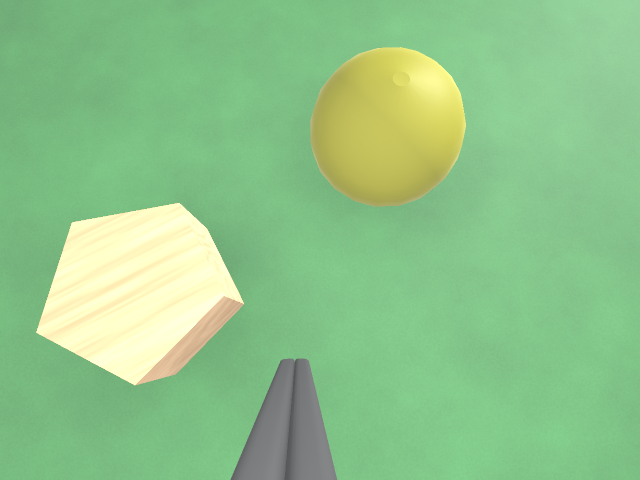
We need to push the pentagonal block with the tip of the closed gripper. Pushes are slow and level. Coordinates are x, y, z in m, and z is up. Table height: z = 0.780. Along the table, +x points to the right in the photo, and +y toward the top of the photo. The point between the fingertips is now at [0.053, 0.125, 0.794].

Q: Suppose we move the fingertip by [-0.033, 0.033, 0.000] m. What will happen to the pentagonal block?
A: It slides, and turns counterclockwise by about 15° (seen from above).
